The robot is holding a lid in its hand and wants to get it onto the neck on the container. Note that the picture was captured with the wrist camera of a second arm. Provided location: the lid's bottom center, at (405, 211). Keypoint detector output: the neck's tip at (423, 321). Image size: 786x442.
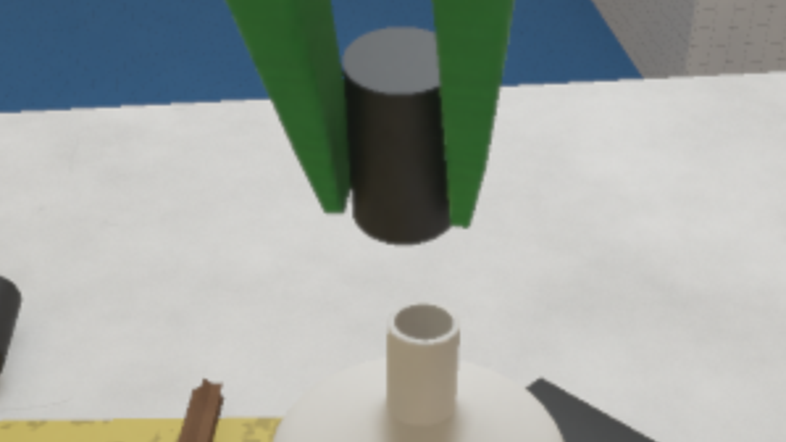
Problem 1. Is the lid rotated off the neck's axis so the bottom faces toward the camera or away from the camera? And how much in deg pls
away, 8°
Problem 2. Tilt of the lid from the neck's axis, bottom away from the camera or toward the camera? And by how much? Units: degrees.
away, 8°
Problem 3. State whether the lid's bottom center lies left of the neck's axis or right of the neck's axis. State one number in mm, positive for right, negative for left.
-4
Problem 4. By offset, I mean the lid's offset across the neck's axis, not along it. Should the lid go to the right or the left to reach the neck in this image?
The right
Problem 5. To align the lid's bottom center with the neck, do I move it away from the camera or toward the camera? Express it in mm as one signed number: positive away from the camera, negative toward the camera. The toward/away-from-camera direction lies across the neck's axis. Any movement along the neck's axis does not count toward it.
5
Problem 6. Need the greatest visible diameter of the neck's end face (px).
73 px
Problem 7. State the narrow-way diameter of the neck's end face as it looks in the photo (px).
44 px
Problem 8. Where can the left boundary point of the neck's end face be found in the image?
(387, 320)
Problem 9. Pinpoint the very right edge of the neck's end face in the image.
(460, 322)
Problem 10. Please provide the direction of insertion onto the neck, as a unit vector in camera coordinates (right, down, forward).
[-0.06, 0.81, 0.58]
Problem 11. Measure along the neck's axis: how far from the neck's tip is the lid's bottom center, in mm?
26 mm
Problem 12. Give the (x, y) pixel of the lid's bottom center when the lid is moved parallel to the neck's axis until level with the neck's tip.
(402, 338)
